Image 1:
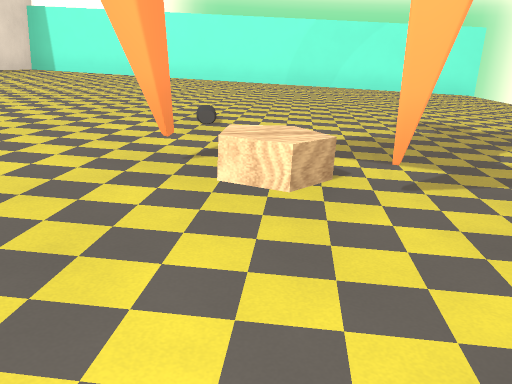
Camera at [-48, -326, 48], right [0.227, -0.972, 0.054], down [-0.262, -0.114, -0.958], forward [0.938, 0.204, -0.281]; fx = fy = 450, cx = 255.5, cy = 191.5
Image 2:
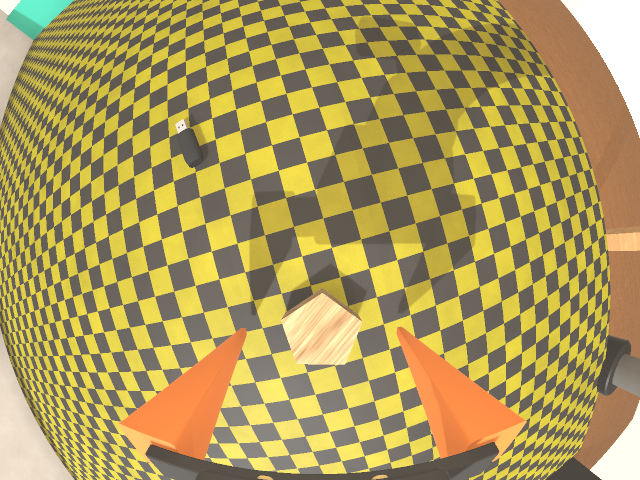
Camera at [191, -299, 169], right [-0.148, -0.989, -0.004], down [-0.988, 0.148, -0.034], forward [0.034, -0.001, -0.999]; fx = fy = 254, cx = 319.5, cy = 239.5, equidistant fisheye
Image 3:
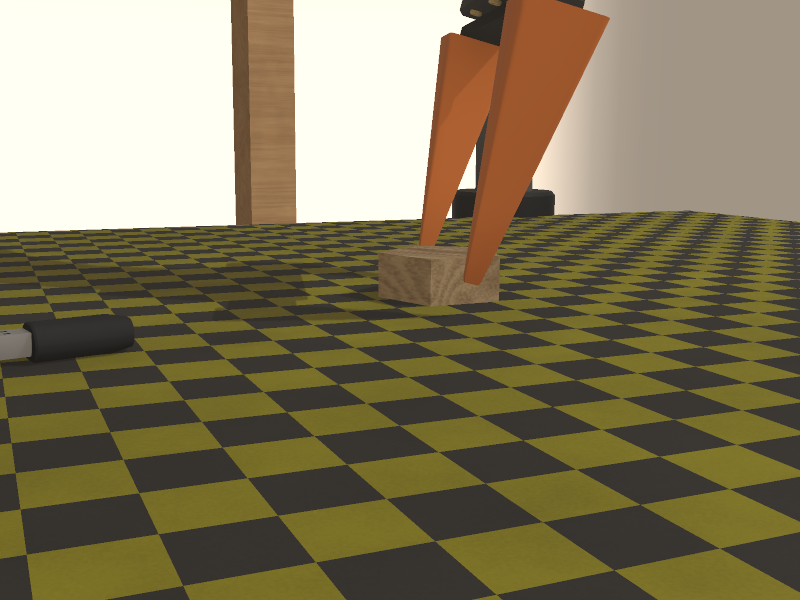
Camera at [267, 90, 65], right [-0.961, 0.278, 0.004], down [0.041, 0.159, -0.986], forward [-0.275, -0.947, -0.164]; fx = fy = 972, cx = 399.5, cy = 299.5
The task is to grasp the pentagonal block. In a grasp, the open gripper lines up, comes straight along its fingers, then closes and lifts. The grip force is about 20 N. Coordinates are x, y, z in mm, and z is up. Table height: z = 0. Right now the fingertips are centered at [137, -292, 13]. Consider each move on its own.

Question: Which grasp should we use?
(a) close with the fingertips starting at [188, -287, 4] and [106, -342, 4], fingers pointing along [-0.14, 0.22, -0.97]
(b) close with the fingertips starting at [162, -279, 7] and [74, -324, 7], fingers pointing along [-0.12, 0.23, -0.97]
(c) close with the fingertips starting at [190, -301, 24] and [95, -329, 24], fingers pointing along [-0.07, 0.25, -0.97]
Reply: (b)

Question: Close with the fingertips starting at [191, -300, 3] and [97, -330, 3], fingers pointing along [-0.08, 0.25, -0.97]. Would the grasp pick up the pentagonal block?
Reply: No.

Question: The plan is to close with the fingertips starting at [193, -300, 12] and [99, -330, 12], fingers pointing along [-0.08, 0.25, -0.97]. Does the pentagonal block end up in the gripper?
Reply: No.

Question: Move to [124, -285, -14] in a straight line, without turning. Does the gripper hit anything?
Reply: Yes.

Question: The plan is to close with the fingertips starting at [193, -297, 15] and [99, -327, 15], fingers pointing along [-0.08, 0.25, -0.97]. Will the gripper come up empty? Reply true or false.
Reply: true

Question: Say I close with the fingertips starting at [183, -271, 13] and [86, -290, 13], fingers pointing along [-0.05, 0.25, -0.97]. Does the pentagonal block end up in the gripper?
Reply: Yes.

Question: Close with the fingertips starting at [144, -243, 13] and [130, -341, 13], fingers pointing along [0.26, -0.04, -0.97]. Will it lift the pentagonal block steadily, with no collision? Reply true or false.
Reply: true

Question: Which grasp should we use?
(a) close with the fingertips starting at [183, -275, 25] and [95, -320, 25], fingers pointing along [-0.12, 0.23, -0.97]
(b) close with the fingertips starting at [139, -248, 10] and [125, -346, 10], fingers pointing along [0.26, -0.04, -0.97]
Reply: (b)
